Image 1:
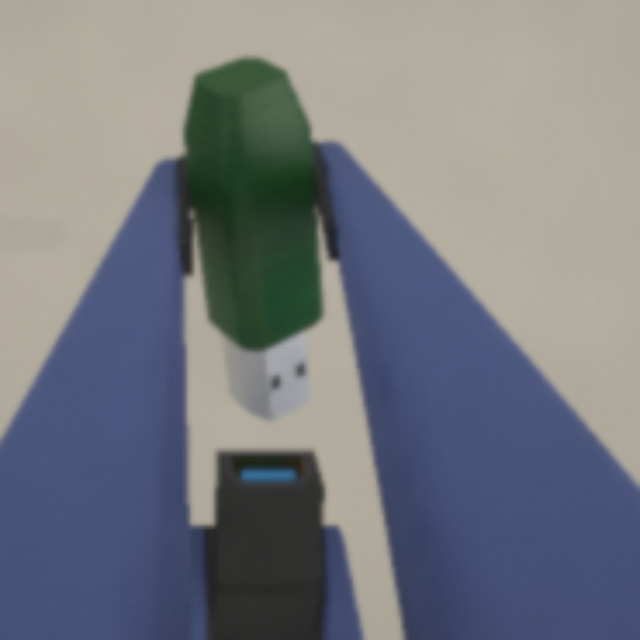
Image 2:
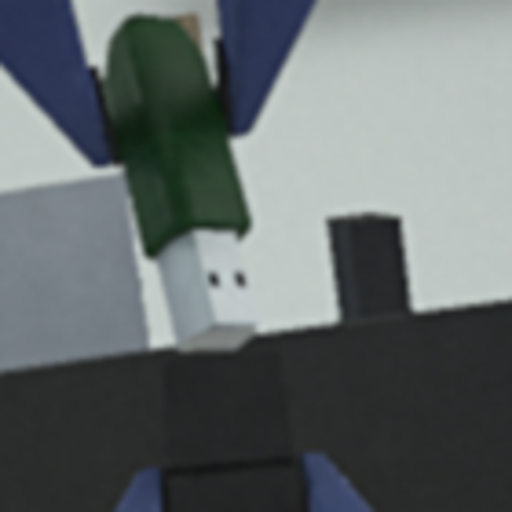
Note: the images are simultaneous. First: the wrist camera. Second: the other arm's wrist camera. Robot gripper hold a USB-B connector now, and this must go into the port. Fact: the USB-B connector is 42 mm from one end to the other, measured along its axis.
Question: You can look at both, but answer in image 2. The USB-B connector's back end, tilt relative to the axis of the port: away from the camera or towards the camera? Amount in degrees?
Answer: 19 degrees towards
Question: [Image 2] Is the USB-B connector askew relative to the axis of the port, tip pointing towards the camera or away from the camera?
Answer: away
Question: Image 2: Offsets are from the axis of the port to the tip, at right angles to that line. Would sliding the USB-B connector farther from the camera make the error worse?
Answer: Yes
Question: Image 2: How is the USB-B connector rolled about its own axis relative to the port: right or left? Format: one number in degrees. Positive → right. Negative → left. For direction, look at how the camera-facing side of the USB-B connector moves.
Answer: 30
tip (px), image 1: [274, 398]
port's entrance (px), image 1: [268, 469]
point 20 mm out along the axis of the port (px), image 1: [275, 311]
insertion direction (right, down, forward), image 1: [-0.02, 0.99, 0.11]
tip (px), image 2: [222, 338]
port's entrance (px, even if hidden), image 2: [223, 388]
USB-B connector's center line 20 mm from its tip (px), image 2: [183, 184]
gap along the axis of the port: 8.5 mm
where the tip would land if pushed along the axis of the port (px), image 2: [228, 398]
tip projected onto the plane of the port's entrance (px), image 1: [271, 462]
